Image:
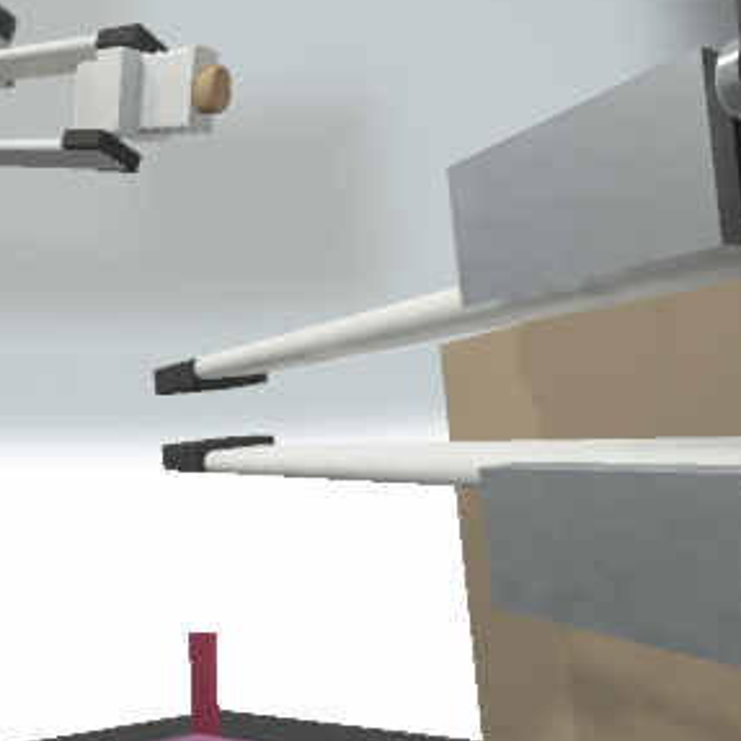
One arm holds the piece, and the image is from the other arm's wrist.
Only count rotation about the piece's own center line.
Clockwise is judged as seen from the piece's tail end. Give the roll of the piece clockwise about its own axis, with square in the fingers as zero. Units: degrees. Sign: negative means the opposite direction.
19.7
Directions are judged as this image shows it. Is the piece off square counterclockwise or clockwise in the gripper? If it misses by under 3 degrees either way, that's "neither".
counterclockwise
